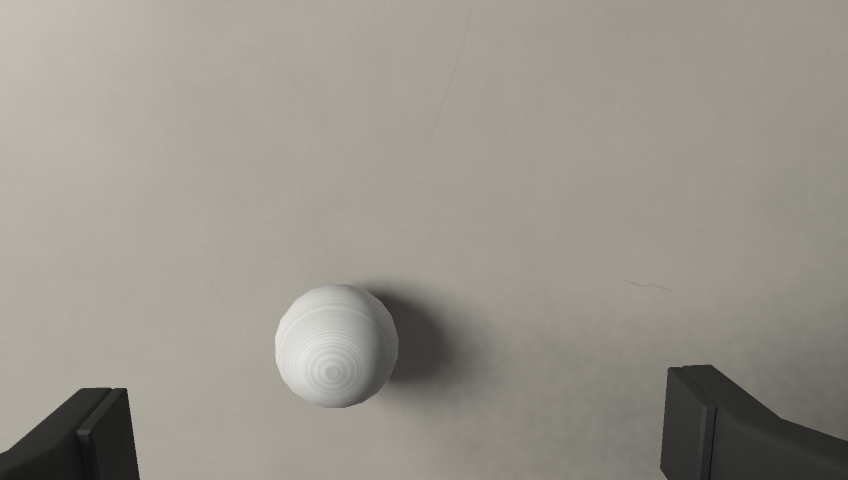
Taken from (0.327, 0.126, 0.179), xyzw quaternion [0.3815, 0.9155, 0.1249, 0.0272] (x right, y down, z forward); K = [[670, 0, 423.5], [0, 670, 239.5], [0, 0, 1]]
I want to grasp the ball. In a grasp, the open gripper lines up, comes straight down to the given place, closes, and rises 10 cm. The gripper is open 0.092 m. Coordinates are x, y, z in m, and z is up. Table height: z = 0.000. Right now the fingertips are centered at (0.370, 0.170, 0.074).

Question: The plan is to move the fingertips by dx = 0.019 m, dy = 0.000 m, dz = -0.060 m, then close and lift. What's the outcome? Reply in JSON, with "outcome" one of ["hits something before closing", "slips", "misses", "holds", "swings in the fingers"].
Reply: {"outcome": "holds"}

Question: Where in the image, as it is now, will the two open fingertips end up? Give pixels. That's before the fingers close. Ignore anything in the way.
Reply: (174, 365) and (523, 352)

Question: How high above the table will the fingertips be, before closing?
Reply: 0.015 m
